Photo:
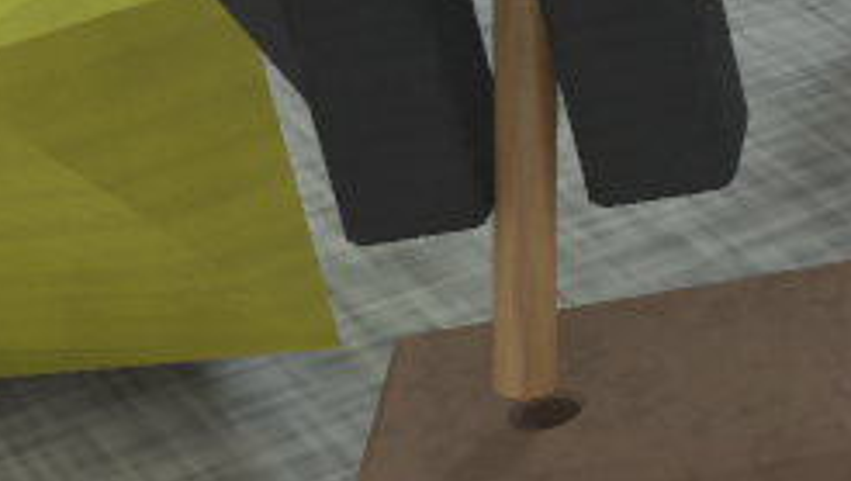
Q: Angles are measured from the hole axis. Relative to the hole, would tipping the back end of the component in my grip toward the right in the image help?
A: No
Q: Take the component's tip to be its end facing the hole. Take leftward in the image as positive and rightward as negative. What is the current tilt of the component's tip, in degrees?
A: 14°
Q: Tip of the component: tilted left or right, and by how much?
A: Left by 14°
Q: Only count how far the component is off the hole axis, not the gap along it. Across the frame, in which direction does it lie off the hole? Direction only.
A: left
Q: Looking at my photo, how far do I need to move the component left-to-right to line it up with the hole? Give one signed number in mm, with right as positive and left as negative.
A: +1.1 mm
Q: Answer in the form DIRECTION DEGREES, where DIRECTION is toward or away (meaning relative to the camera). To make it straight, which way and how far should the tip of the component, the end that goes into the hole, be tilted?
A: away 3
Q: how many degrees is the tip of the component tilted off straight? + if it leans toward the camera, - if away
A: +3°
